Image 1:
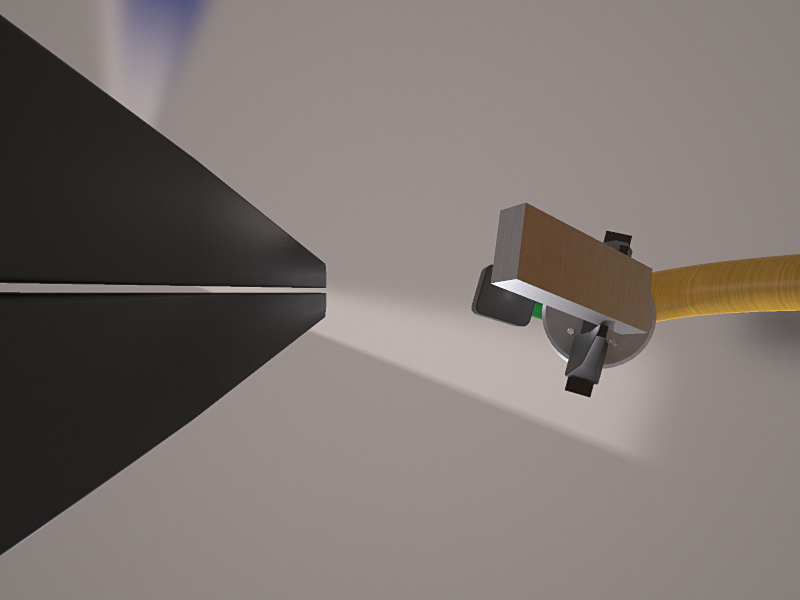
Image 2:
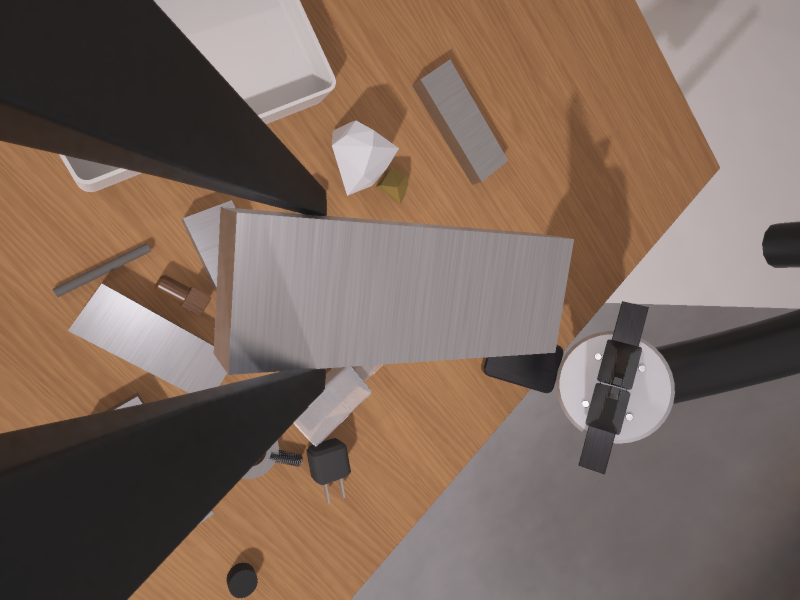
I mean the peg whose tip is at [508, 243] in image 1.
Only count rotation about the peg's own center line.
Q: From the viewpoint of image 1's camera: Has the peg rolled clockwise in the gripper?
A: No

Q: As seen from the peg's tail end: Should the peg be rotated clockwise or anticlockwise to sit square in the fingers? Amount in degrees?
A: 11 degrees anticlockwise

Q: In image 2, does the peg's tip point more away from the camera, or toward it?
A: Away

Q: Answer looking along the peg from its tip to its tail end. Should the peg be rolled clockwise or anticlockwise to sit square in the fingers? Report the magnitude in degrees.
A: 11 degrees clockwise

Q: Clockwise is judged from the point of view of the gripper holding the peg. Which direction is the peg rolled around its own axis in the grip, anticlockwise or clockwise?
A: Clockwise
